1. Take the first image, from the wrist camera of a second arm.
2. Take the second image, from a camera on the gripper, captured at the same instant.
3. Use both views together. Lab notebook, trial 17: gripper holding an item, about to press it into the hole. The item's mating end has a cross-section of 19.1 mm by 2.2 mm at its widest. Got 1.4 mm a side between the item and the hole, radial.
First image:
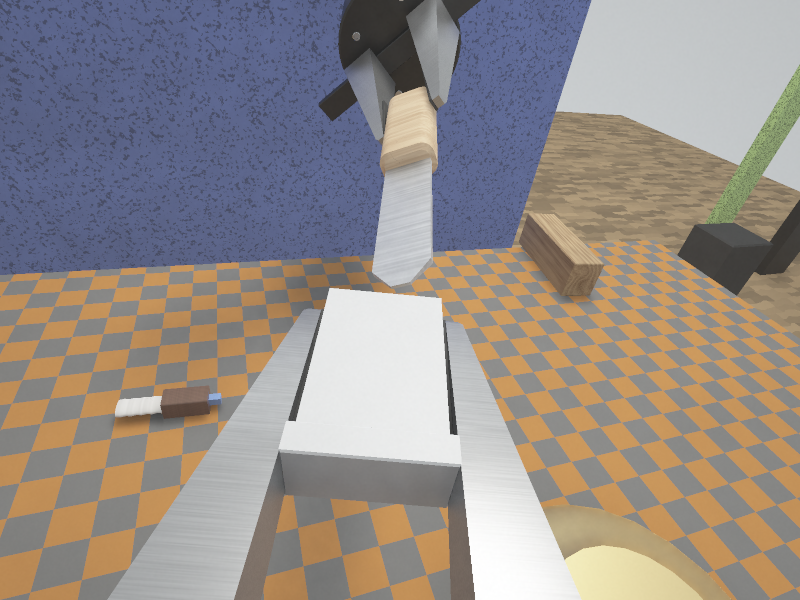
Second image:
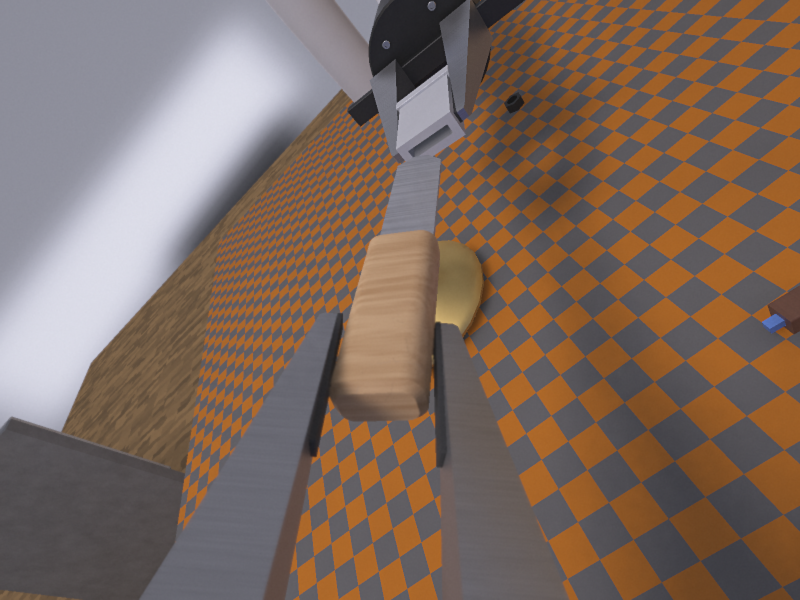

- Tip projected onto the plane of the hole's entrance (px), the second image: [421, 145]
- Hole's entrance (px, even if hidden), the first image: [383, 311]
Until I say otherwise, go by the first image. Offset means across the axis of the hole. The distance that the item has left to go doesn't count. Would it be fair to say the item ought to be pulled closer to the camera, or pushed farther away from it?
pushed
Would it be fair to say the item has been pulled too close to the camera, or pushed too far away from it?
pulled
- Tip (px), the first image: [400, 285]
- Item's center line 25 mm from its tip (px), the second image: [416, 183]
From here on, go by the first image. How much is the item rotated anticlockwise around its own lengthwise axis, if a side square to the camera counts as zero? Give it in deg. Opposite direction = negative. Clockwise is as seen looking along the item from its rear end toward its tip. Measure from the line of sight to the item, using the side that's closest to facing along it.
-22
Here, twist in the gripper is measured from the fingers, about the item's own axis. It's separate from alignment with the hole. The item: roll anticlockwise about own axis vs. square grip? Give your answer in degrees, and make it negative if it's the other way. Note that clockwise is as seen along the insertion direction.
17
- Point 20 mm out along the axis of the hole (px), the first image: [387, 270]
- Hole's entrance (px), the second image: [430, 142]
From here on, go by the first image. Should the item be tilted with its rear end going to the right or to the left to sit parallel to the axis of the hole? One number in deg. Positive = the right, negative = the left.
0
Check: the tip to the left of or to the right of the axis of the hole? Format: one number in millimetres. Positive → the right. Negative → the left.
4.2
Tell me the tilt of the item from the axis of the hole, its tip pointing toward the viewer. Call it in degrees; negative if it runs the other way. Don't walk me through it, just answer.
-6
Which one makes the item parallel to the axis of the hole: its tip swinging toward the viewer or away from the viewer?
Toward
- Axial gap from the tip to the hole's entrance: 10.8 mm
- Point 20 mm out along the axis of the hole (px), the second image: [430, 164]
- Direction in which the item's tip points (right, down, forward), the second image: [0.12, -0.67, 0.73]
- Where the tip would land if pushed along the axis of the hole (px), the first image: [399, 309]
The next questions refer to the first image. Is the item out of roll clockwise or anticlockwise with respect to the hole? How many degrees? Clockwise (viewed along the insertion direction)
25° clockwise
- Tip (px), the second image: [420, 157]
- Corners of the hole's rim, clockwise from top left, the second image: [407, 151], [447, 124], [453, 132], [414, 159]
